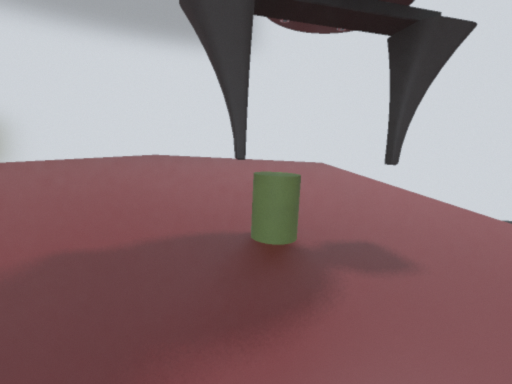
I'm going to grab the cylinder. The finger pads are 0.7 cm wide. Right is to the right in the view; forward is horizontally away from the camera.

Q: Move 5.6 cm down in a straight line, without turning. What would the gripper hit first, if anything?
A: The table
